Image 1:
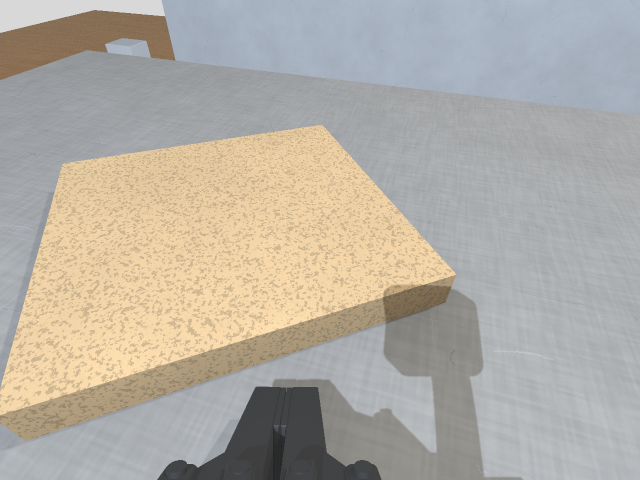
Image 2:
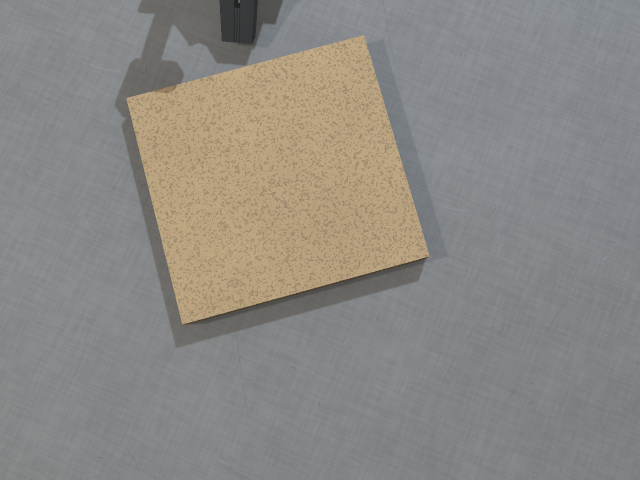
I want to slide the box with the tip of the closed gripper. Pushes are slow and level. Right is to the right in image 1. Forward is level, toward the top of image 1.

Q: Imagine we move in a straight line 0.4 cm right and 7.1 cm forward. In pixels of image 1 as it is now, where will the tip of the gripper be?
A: (304, 272)

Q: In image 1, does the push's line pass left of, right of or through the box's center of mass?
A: Right of it

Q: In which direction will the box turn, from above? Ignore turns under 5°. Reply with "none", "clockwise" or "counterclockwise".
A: counterclockwise

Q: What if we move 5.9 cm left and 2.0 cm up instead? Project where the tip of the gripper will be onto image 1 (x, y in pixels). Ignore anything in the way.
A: (107, 384)

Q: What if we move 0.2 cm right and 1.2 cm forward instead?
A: (294, 379)
